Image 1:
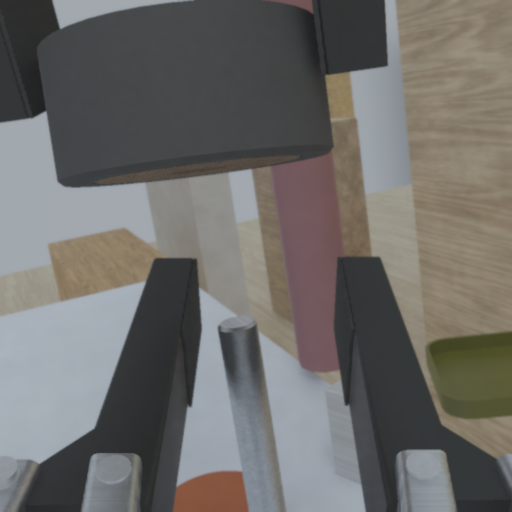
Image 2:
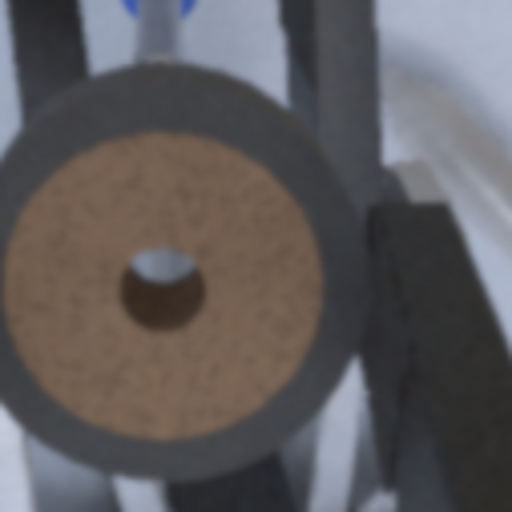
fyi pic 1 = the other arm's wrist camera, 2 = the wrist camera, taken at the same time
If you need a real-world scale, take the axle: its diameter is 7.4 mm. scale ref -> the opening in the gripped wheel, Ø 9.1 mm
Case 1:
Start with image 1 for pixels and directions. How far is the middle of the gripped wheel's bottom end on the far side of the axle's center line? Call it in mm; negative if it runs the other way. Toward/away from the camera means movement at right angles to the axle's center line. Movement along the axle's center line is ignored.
-10.5
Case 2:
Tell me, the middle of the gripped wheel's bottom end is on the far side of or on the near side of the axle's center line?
Near side
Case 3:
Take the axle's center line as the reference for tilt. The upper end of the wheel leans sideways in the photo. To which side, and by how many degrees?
Right, 1.6°
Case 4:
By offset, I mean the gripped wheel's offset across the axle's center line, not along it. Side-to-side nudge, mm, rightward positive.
2.1 mm
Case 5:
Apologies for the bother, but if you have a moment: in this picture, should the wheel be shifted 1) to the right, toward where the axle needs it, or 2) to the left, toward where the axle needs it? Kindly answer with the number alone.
1
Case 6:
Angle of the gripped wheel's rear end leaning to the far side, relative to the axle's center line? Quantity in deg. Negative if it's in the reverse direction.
9.2
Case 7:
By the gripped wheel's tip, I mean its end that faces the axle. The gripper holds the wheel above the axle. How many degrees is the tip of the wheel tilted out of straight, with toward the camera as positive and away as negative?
+9.2°
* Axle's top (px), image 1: (236, 321)
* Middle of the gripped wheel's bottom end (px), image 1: (199, 170)
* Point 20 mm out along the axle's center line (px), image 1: (219, 217)
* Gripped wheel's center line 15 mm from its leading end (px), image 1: (185, 75)
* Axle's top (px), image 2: (159, 82)
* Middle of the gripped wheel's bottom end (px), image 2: (163, 243)
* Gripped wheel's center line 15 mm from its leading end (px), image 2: (162, 278)
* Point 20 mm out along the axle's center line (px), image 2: (159, 130)
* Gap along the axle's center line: 30.0 mm
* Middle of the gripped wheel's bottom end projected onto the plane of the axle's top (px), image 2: (162, 156)
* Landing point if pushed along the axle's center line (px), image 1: (228, 344)
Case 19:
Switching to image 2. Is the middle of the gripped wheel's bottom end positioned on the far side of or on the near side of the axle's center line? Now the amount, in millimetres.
10.7 mm to the far side
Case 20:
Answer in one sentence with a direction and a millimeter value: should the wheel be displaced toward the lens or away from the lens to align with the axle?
It should be displaced 10.7 mm toward the lens.
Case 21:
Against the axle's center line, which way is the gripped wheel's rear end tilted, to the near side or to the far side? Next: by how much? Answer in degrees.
9.3° to the near side
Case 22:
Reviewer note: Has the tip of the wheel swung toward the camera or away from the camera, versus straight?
The tip has swung 9.3° away from the camera.
